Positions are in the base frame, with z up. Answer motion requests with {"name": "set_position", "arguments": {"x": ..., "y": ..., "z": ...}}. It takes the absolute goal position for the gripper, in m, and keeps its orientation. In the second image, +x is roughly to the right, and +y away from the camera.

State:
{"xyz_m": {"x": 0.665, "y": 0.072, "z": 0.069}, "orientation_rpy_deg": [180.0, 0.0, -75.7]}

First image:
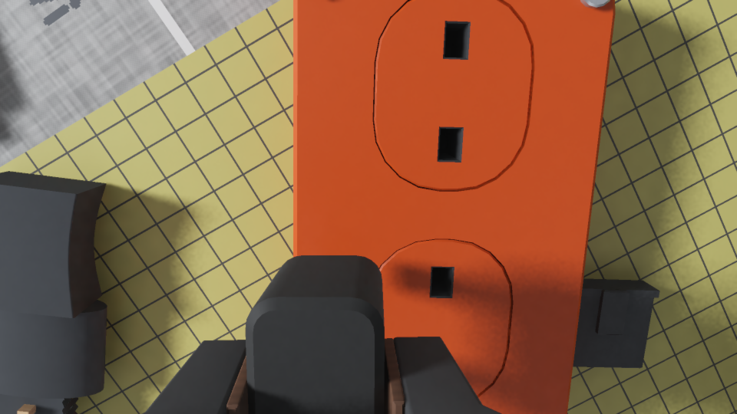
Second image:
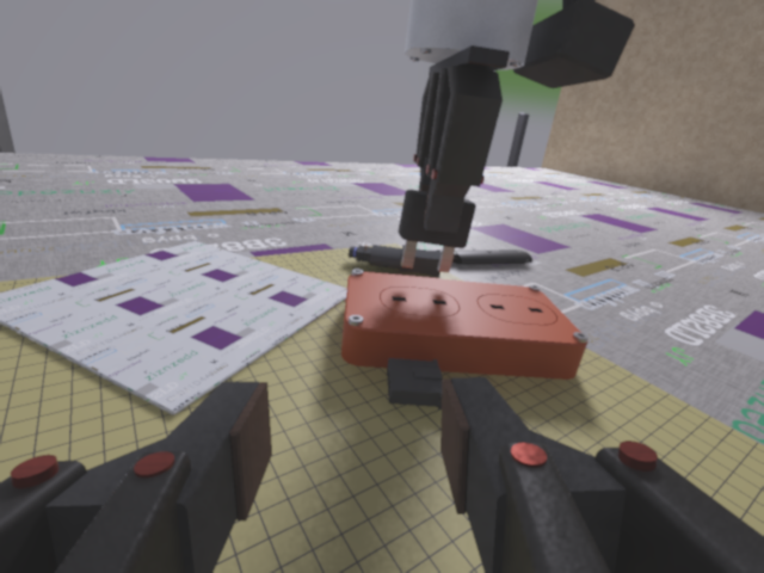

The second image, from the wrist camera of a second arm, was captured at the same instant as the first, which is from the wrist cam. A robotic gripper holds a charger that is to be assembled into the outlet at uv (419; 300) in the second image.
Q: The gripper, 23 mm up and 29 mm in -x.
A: {"name": "set_position", "arguments": {"x": 0.636, "y": 0.072, "z": 0.092}}
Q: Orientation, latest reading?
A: [180.0, 0.0, -75.7]
